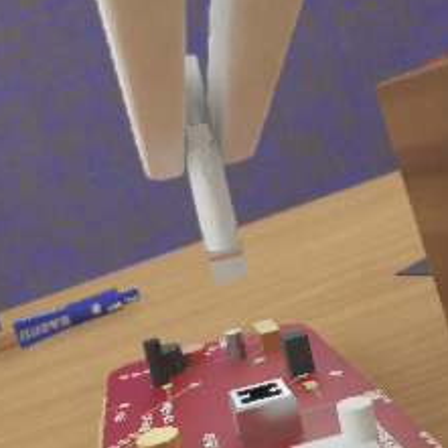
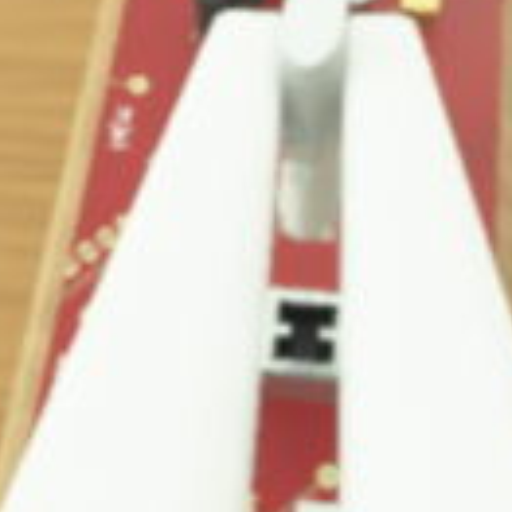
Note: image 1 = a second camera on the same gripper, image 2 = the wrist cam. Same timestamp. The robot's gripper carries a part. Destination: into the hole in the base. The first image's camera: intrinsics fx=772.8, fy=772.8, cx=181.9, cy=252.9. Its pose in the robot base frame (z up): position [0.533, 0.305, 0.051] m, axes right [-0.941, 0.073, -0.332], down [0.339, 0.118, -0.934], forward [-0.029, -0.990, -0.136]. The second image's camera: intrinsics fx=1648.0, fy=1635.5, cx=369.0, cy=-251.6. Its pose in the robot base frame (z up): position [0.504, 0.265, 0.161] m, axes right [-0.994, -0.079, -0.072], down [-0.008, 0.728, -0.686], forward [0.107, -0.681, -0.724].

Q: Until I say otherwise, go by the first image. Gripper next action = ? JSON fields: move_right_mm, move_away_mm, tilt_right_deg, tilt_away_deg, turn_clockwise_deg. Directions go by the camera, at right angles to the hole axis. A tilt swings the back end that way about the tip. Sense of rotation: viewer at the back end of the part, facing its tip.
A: {"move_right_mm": 0.2, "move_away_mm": -3.6, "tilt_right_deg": 0, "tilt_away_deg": 0, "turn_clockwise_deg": -4}

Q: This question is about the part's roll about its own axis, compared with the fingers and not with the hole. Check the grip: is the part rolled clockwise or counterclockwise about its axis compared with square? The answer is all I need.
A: Clockwise
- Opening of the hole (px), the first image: (259, 392)
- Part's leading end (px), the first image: (230, 276)
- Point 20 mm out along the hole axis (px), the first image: (227, 254)
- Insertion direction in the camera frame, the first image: [0.23, 0.96, 0.13]
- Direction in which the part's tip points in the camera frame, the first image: [0.23, 0.96, 0.13]
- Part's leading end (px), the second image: (311, 213)
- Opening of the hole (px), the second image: (305, 331)
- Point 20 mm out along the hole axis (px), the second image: (305, 231)
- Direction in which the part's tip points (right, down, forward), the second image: [-0.03, 0.68, 0.73]
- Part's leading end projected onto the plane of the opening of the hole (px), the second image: (310, 294)
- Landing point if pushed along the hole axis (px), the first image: (255, 385)
